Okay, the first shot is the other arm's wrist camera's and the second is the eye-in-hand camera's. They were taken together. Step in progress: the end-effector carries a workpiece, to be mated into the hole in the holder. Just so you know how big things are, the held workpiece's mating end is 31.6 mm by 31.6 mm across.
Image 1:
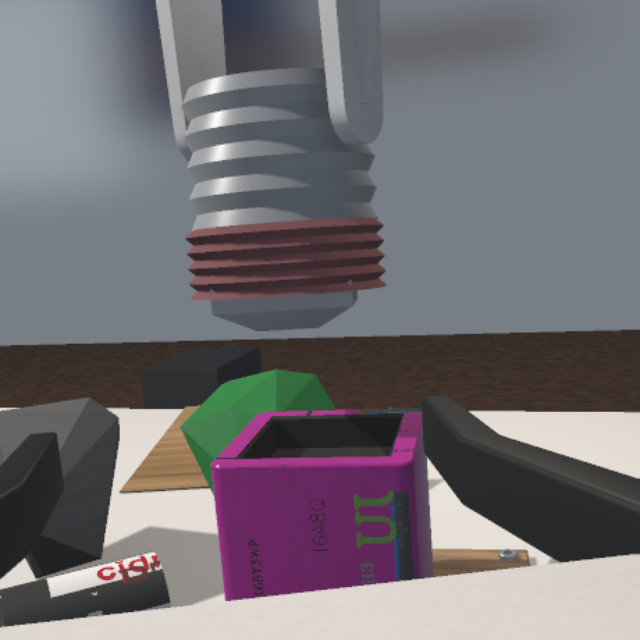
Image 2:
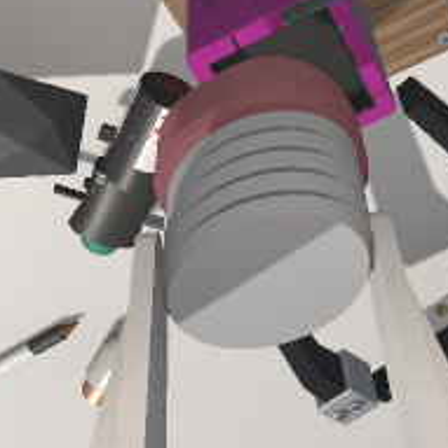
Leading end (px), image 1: (291, 326)
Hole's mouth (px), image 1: (325, 434)
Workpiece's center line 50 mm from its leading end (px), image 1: (277, 116)
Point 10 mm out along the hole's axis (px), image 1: (321, 392)
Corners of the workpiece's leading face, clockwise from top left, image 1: (257, 331), (266, 325), (323, 322), (318, 327)
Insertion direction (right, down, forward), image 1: [0.08, 0.98, 0.16]
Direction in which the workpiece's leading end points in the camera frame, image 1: [0.07, 0.99, 0.10]
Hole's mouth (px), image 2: (295, 86)
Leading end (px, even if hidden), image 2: (258, 127)
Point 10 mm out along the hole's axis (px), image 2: (298, 107)
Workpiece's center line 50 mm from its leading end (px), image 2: (266, 262)
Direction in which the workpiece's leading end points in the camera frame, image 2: [-0.06, -0.67, 0.74]
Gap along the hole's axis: 24.4 mm
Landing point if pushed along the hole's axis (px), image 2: (252, 73)
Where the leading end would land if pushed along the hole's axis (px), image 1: (300, 424)
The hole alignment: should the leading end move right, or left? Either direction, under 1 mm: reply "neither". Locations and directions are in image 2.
Right
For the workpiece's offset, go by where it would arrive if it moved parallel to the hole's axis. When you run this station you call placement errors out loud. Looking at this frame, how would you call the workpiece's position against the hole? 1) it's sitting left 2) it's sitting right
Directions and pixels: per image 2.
1
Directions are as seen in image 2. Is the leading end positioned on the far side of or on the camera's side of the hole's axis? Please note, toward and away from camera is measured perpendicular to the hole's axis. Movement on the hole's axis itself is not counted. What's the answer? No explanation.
Camera's side
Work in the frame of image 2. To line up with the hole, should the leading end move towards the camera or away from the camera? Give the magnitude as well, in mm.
Away, 5.8 mm
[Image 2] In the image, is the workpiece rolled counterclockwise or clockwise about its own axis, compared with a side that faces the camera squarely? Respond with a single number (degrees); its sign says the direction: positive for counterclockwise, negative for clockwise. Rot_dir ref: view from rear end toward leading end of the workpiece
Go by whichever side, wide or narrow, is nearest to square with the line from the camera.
31
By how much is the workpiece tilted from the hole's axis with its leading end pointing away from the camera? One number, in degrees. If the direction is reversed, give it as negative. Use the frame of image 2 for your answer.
3
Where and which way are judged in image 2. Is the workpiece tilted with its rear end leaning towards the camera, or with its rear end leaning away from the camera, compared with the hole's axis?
Towards
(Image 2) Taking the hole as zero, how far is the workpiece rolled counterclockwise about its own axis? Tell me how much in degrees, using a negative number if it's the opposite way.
6
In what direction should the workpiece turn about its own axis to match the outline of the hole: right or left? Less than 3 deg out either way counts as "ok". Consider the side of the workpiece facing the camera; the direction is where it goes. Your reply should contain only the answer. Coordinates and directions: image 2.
Right
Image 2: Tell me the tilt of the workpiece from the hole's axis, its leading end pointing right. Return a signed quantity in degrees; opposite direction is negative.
1
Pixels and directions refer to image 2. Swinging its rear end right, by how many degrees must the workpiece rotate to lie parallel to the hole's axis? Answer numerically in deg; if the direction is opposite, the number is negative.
1
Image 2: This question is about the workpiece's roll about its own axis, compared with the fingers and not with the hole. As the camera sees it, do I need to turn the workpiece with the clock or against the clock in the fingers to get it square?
with
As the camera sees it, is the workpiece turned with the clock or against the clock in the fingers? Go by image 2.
against
